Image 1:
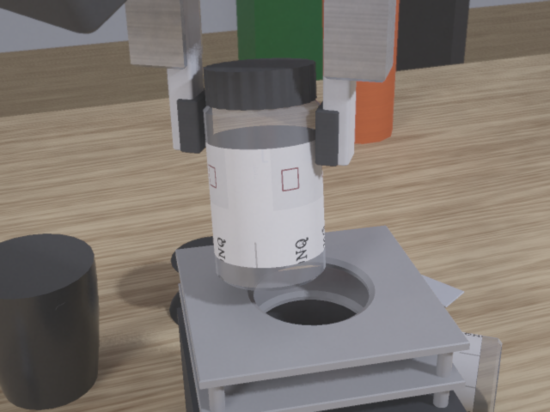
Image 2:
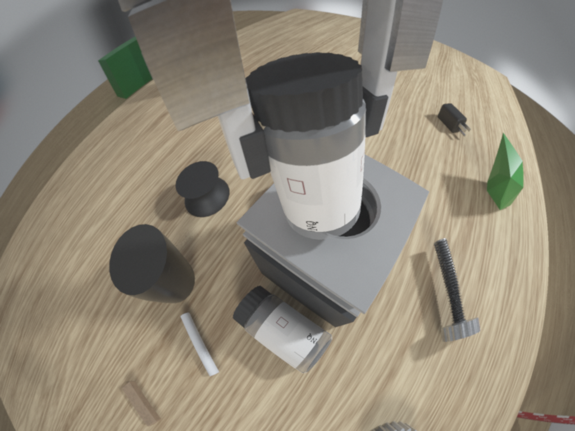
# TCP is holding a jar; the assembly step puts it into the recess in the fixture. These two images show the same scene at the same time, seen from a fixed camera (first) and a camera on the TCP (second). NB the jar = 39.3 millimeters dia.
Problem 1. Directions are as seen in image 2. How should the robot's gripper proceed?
Swing the jar's back end 9 degrees to the right and 4 degrees nearer to the camera, pivoting on its bottom. Shift the jar 9.8 mm to the right and 10.6 mm further from the camera. Then guide it straight in.
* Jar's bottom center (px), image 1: (271, 271)
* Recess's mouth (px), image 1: (311, 288)
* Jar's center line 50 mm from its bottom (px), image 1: (263, 134)
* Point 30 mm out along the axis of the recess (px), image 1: (311, 214)
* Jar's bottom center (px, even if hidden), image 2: (322, 208)
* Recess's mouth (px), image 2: (342, 201)
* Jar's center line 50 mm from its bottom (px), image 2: (311, 128)
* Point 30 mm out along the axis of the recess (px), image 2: (351, 167)
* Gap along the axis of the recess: 6.0 mm
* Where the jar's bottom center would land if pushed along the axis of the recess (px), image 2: (321, 214)
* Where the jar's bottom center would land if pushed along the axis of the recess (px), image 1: (271, 285)
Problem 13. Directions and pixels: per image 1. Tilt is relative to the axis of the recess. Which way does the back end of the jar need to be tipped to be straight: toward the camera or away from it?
The back end needs to be tipped toward the camera.
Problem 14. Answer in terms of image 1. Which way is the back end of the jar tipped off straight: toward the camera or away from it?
The back end is tipped away from the camera.
